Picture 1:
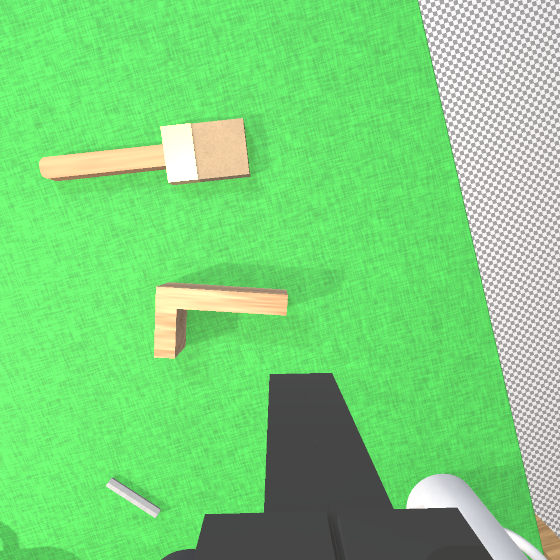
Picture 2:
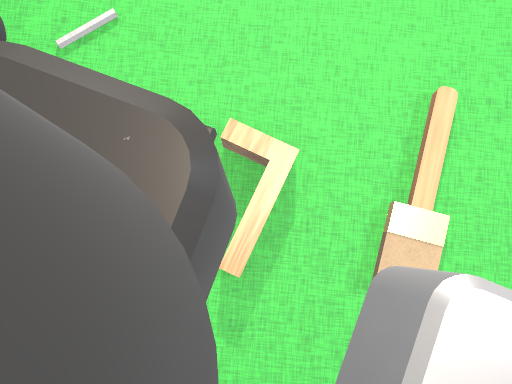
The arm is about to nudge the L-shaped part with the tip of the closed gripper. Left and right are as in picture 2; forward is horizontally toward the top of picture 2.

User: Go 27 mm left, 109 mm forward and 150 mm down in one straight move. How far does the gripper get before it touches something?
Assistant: All the way
